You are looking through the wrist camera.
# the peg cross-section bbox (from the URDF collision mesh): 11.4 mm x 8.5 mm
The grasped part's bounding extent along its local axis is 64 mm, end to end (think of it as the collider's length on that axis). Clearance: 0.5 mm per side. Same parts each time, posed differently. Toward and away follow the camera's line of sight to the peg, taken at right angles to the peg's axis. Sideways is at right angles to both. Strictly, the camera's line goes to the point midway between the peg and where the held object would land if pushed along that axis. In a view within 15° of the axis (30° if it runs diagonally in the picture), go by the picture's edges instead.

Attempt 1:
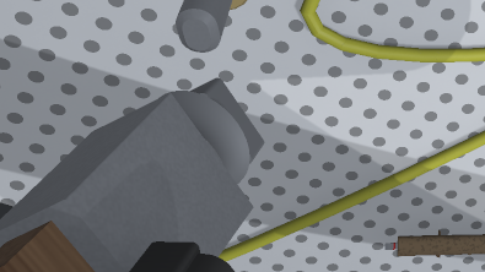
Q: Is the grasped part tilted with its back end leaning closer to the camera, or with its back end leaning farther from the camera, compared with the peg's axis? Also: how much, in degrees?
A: 9° closer

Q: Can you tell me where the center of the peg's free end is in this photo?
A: (196, 35)

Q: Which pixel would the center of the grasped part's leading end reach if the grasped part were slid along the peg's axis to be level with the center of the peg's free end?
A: (223, 90)

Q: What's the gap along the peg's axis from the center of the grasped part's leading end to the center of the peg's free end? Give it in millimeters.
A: 12 mm

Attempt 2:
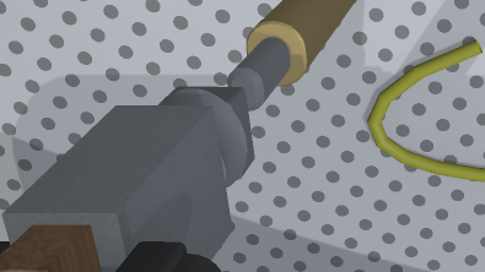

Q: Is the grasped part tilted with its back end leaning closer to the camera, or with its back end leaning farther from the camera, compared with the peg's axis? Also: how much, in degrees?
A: 0°

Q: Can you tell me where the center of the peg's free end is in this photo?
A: (243, 92)

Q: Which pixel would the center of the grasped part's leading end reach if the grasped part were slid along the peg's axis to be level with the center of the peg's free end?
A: (243, 92)

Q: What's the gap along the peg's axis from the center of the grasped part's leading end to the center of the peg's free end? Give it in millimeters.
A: 17 mm

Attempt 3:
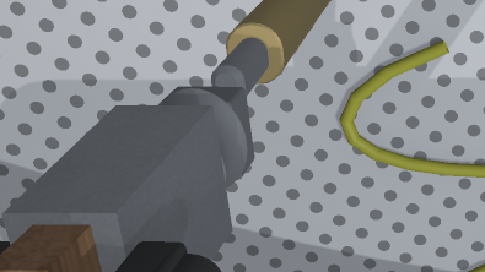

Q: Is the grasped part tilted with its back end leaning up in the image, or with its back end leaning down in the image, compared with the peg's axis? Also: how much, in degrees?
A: 1° down

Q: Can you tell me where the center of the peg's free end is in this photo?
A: (226, 88)

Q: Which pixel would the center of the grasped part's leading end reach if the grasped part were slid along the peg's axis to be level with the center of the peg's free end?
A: (255, 73)

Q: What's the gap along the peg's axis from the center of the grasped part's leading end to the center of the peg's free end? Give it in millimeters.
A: 30 mm

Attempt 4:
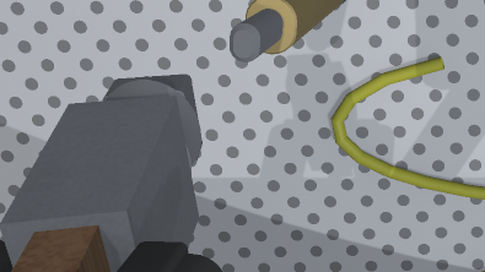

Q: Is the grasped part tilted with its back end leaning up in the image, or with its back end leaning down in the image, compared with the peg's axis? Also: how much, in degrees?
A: 10° down

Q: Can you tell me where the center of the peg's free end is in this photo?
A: (242, 44)

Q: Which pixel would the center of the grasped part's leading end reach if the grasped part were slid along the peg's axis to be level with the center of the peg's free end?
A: (242, 54)

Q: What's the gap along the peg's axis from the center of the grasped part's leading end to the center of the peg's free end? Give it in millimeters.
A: 51 mm

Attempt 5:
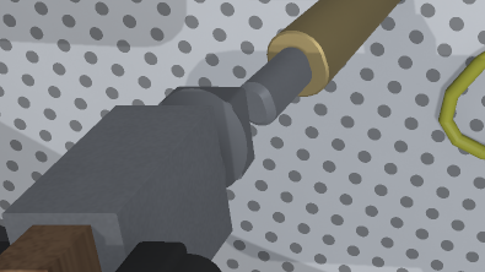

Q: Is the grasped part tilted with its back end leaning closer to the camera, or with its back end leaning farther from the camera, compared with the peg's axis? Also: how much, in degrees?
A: 6° closer

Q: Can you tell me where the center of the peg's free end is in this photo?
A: (253, 107)

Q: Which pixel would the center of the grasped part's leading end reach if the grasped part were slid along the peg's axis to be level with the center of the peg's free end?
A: (242, 100)

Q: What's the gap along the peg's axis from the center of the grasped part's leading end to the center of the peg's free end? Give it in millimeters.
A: 12 mm

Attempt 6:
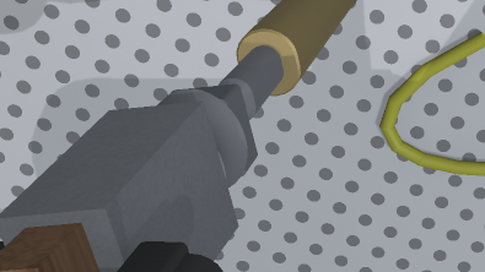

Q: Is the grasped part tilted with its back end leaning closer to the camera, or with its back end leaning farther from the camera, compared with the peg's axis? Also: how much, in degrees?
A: 0°

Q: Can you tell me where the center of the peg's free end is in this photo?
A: (233, 103)

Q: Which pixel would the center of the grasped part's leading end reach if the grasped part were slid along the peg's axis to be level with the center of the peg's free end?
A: (233, 103)

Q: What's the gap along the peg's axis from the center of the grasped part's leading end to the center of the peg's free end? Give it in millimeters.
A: 11 mm

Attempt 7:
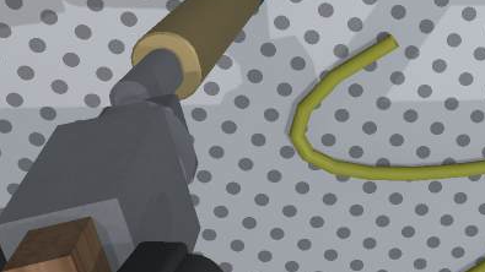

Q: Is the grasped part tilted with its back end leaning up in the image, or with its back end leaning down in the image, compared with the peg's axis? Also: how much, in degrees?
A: 1° up

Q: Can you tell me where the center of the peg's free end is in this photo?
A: (129, 107)

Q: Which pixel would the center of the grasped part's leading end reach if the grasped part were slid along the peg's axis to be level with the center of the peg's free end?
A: (162, 124)

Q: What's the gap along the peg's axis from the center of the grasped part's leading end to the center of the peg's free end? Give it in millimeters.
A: 7 mm

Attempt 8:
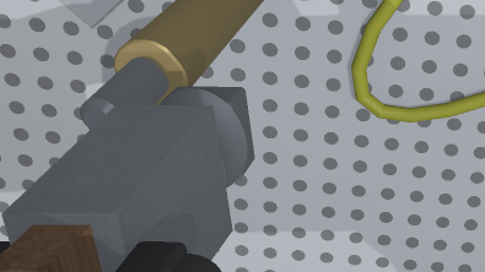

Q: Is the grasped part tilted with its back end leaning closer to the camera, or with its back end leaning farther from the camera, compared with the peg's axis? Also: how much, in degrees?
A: 1° closer

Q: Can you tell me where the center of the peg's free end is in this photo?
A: (101, 124)

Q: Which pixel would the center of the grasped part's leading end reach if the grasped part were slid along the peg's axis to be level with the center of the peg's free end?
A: (219, 118)

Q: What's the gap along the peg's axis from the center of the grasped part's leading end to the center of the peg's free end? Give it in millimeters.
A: 2 mm
